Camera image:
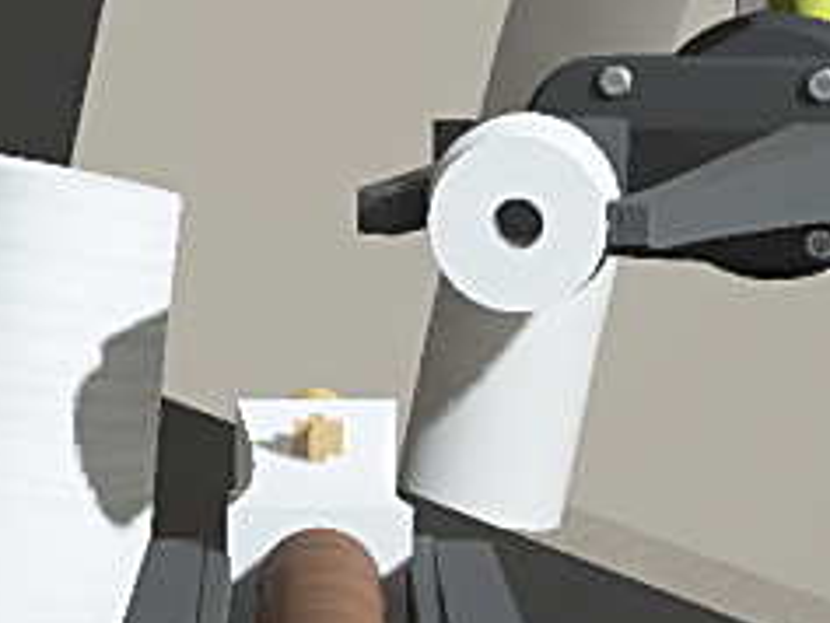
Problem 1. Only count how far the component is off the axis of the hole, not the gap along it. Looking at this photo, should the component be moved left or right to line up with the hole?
It should be moved right.
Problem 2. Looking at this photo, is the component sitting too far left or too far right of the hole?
It's sitting too far left.
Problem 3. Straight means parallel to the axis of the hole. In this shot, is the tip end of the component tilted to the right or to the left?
It's tilted to the left.
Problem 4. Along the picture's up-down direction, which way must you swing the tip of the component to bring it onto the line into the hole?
Downward
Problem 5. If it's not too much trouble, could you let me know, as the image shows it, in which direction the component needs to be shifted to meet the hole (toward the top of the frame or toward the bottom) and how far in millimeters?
Toward the top of the frame, 10.4 mm
